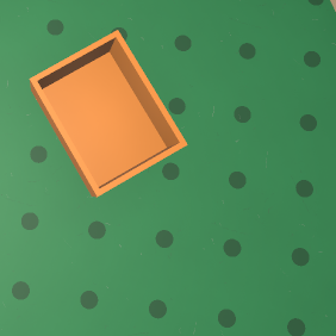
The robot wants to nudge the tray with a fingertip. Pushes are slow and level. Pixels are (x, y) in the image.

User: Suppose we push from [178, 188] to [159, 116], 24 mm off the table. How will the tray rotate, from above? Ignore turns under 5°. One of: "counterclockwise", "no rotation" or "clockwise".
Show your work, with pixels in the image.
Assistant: In the image, it goes mostly up.
The center of mass is at [103, 116].
The push's line passes right of the center of mass.
Pushing up, right of the center of mass, turns it counterclockwise.
Answer: counterclockwise
